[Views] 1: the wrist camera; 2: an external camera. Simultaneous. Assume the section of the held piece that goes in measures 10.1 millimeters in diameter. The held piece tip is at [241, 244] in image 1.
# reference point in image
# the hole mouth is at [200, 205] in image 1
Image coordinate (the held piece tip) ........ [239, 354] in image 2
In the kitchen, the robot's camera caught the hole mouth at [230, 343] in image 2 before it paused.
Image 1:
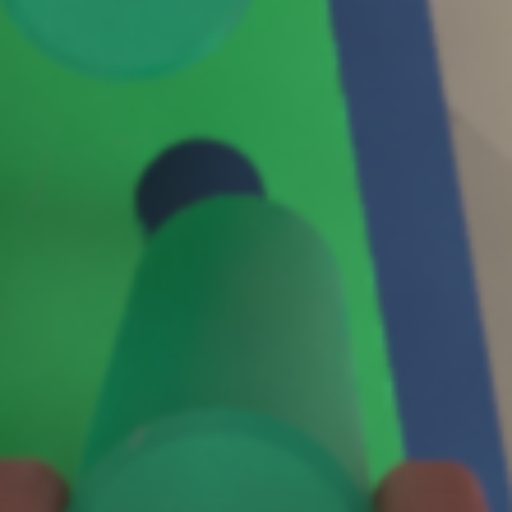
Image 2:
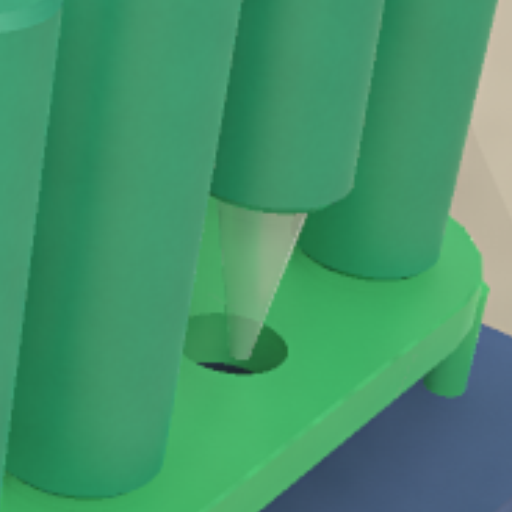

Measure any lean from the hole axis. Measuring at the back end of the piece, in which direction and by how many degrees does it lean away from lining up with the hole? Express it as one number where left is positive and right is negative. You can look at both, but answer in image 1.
+2.5°

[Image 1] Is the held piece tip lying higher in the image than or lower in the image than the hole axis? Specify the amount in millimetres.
3 mm lower

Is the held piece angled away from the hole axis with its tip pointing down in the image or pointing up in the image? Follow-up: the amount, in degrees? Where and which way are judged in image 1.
0.9° down
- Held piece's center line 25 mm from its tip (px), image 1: [236, 318]
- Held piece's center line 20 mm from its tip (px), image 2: [266, 174]
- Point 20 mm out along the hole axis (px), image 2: [261, 170]
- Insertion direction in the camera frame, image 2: [-0.13, 0.82, 0.57]
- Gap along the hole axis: 2 mm
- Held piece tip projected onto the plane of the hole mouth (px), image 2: [236, 368]
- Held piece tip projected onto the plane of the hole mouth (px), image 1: [241, 240]
